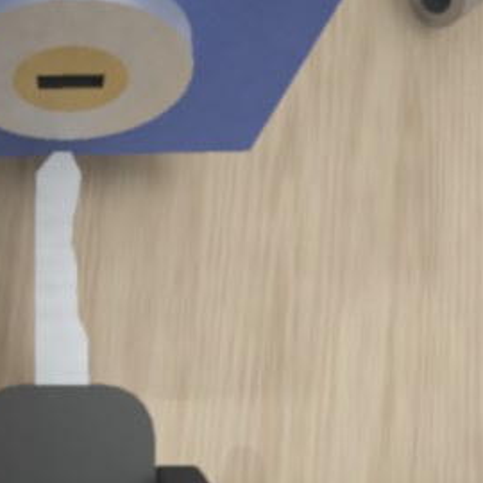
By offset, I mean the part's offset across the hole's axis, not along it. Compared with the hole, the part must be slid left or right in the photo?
Right
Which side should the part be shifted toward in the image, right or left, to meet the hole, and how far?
Right, 1.2 mm
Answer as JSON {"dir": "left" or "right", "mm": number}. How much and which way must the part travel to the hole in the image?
{"dir": "right", "mm": 1.2}
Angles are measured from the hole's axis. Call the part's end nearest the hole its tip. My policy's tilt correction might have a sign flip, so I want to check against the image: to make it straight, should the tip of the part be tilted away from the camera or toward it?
The tip should be tilted away from the camera.
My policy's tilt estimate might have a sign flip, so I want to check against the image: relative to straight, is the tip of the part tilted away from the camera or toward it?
The tip is tilted toward the camera.
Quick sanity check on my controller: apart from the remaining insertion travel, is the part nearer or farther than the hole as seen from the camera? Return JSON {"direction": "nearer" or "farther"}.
{"direction": "farther"}
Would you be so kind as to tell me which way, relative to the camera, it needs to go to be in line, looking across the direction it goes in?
Toward the camera
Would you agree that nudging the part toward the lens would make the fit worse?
No
